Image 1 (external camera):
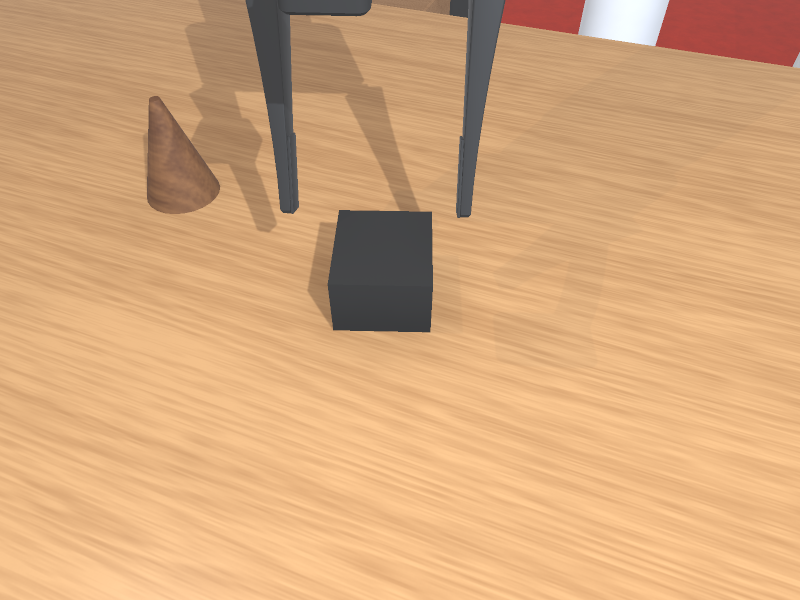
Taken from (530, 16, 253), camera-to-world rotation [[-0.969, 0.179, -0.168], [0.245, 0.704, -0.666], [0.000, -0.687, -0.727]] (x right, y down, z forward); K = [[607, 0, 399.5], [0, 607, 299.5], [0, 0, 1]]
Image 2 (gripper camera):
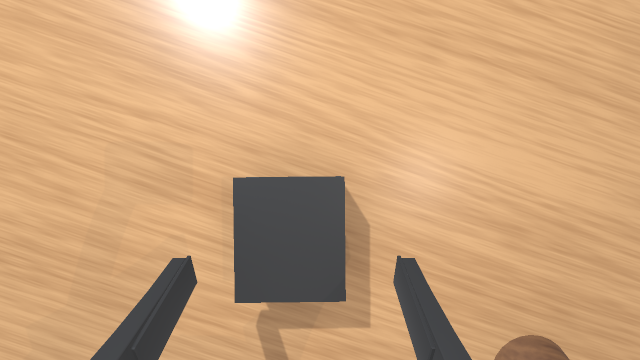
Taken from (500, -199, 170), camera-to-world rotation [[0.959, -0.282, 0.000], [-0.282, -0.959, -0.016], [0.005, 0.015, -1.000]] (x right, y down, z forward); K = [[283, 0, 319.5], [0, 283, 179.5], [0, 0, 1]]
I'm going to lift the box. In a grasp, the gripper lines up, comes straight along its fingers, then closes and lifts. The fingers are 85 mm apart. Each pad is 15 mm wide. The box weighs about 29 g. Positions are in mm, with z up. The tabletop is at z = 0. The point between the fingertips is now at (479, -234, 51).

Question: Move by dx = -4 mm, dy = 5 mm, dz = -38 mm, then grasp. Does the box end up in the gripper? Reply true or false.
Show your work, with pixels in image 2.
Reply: Open fingertips: (214, 240) and (367, 240)
Their height above the table: 13 mm
Way in: clear.
The fingers overlap it by 28 mm from their tips.
Width at the pads: 52 mm
Once gripped, the pads press on it head-on.
Weight: about 29 g
Center of mass: (292, 232)
The pads can hold that.
Answer: true

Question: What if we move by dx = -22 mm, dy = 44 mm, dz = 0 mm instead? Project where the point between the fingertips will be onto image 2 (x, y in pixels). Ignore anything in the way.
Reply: (216, 183)
